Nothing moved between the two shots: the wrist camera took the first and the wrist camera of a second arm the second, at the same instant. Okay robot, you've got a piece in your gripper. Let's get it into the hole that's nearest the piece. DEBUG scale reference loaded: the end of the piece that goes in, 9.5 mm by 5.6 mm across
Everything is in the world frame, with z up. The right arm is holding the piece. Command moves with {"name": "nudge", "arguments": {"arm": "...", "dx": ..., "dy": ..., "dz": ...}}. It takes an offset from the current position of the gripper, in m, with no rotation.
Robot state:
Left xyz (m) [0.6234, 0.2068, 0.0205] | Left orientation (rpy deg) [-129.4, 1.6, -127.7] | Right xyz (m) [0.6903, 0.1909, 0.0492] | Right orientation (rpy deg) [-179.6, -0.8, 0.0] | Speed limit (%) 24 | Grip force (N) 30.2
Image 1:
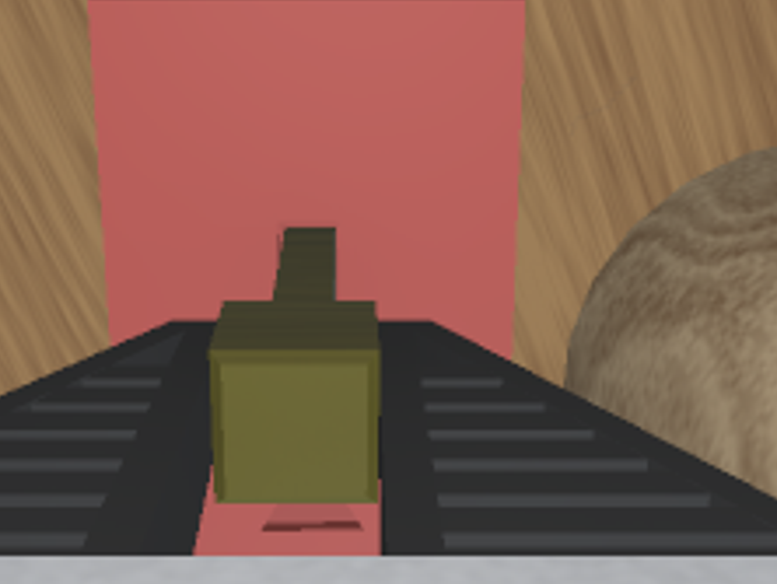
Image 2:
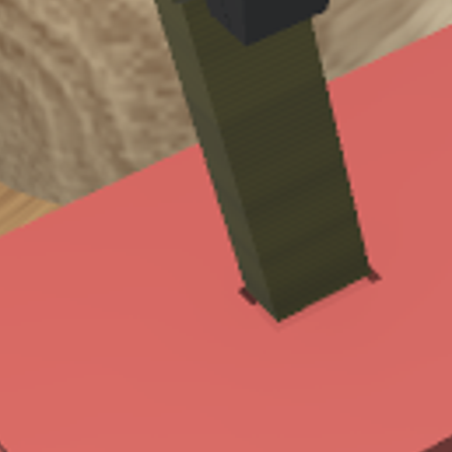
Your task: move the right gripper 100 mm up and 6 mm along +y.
{"name": "nudge", "arguments": {"arm": "right", "dx": 0.0000, "dy": 0.0060, "dz": 0.1000}}
